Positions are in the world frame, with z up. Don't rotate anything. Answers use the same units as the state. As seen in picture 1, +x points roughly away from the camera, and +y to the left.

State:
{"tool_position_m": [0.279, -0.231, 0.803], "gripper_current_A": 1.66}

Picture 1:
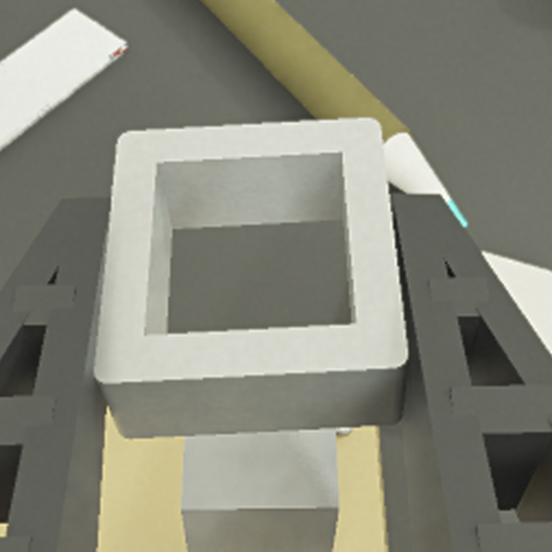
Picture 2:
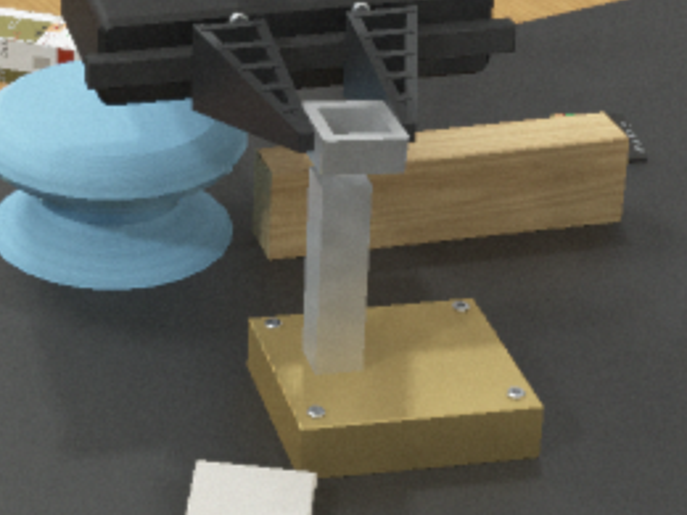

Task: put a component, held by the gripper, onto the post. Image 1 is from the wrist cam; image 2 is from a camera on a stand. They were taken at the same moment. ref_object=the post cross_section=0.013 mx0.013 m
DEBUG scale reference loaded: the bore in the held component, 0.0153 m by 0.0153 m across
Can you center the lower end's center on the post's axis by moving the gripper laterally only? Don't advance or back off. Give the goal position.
[0.272, -0.231, 0.803]
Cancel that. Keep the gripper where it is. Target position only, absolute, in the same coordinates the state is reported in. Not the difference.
[0.279, -0.231, 0.803]
